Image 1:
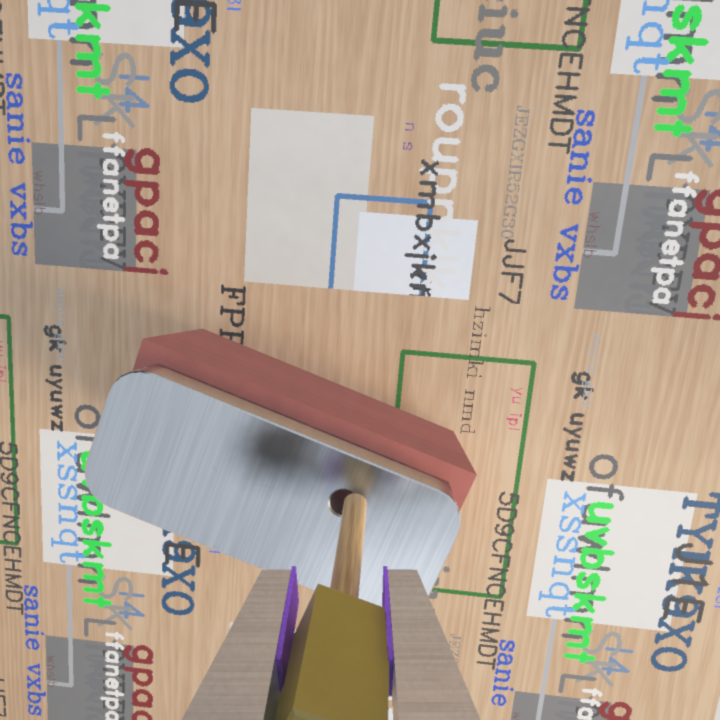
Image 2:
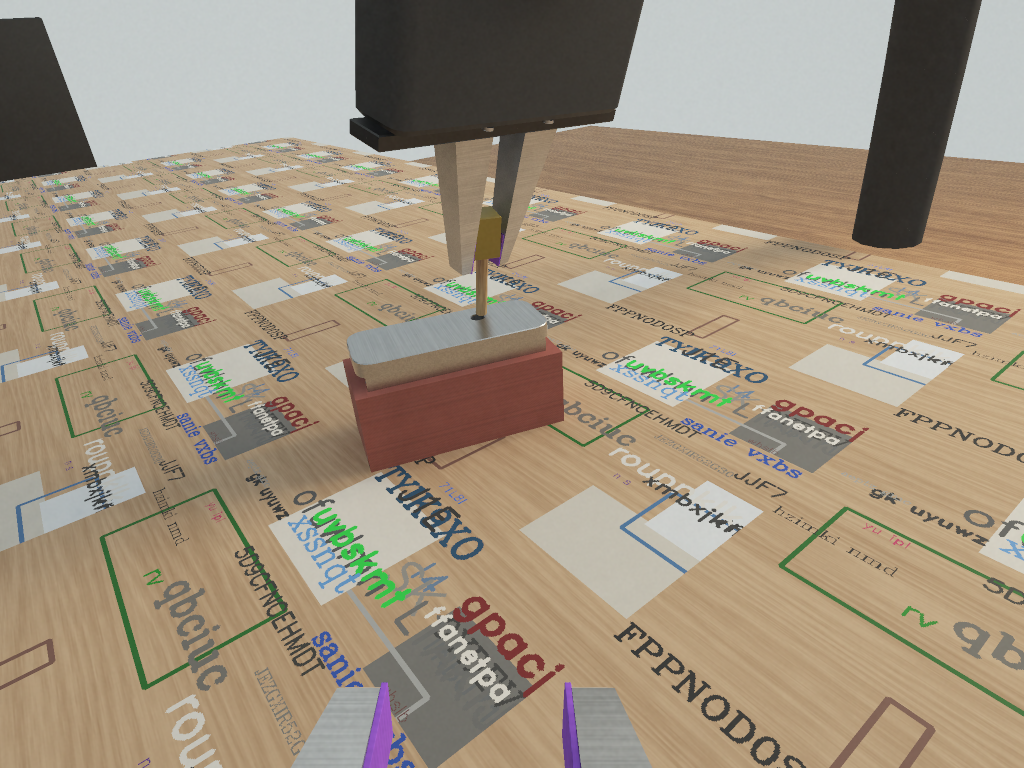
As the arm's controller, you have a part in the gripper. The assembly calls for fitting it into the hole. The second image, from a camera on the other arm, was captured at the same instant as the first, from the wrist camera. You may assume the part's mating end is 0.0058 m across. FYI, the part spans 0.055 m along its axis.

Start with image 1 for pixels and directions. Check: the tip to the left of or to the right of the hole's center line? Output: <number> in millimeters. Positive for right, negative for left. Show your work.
Tip at (355, 501), hole at (343, 503)
Gap along the axis ≈ 0.6 mm
Pushed straight in, it lands at (355, 500)
Its miss has a component of 11.9 px right
Scale that way ≈ 3.86 px/mm
Offset = 11.9 / 3.86 = 3.1 mm
Answer: 3.1
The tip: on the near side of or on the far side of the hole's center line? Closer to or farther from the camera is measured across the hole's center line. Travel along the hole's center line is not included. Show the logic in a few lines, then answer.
Image 1: tip at (355, 501), hole at (343, 503)
Image 2: tip at (481, 313), hole at (477, 317)
Let g be the gap along the axis, d the offset away from image 1's camera, and s the offset to the right in image 1
s ≈ 3.1 mm
In image 1 it looks -0.9 mm out along the axis: 0.46 g + 0.89 d - 0.03 s = -0.9
In image 2 it looks 1.6 mm out along the axis: 0.92 g - 0.35 d + 0.19 s = 1.6
Solving: g = 0.6 mm, d = -1.2 mm
Answer: Near side
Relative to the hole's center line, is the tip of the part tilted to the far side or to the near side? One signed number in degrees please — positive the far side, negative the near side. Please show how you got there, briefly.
Tip at (355, 501)
30 mm back along its center line: (343, 600)
If it were straight, that would be at (345, 576)
The difference has a component of 25.7 px to the far side
At about 4.81 px/mm, that's 25.7 / 4.81 = 5.3 mm
Its tail end leans asin(5.3 / 30) = 10° that way, so its tip points to the near side
Answer: -10
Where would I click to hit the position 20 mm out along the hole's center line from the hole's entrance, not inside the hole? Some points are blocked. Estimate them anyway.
(334, 547)
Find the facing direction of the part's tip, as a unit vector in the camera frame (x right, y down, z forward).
[0.07, -0.31, 0.95]
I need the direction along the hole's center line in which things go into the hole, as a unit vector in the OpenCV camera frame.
[0.05, -0.14, 0.99]
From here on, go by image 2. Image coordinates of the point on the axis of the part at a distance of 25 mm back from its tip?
(482, 270)
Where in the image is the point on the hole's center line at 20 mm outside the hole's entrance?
(473, 280)
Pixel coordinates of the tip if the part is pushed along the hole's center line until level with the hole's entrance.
(481, 314)
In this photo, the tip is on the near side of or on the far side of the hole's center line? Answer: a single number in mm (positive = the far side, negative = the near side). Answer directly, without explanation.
2.6
